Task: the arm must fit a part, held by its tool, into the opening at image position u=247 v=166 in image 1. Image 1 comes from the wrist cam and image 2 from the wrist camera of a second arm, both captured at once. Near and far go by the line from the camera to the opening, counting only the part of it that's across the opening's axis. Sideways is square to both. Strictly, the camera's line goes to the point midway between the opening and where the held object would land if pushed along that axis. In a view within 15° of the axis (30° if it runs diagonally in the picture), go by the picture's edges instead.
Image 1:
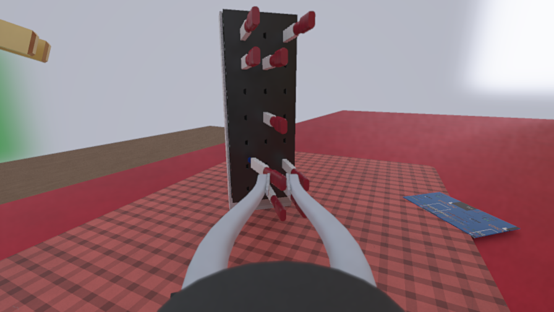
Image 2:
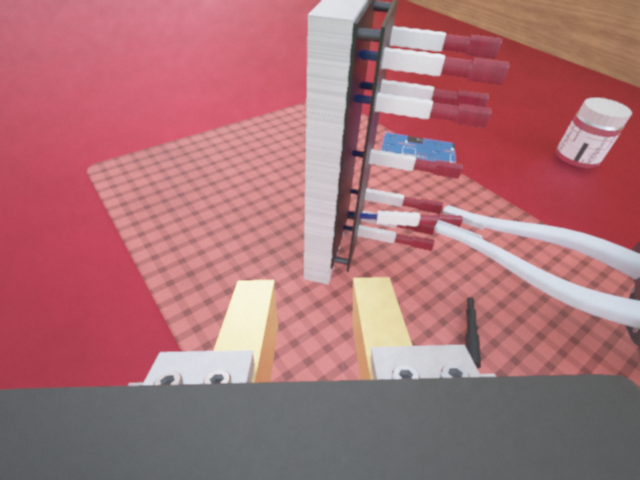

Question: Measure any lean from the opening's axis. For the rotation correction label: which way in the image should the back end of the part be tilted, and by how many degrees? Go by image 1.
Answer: Left, 10.4°

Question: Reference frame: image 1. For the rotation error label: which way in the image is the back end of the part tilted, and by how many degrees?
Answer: Right, 10.4°

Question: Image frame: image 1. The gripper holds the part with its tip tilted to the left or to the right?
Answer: The tip is tilted to the left.

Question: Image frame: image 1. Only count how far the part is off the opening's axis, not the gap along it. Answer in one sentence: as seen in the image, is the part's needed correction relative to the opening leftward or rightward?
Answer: Its needed correction is leftward.

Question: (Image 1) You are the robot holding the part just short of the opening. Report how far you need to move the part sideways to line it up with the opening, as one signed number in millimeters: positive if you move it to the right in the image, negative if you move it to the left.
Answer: -4 mm

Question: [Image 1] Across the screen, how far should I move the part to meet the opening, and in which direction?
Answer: 4 mm to the left

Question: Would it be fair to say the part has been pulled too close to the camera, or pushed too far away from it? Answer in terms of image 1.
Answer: pulled

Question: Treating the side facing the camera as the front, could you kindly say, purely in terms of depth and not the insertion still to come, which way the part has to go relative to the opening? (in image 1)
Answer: Toward the back
